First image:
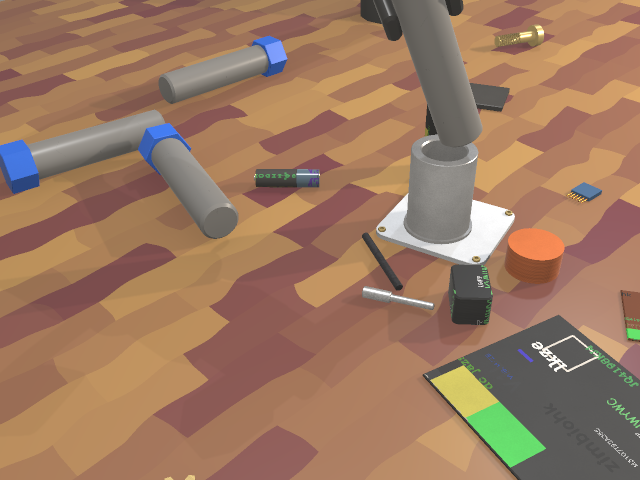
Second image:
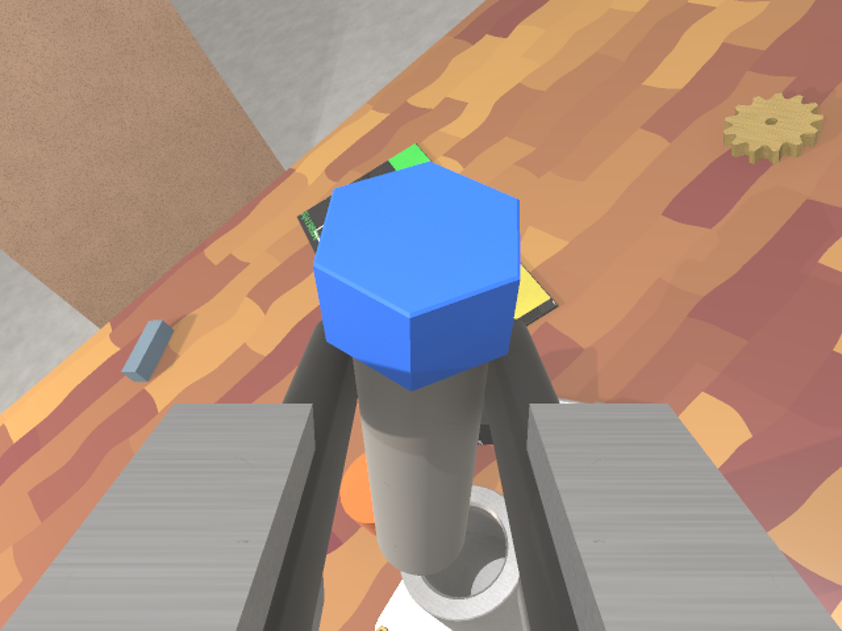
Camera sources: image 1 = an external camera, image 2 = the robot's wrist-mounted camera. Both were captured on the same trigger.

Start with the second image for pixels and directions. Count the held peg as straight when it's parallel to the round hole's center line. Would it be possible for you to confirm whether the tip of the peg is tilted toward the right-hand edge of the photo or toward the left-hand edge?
It is tilted toward the left-hand edge.

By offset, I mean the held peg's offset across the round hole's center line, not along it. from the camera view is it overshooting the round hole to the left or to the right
to the left

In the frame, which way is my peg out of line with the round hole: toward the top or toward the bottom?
top

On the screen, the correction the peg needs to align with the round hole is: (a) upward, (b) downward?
(b) downward
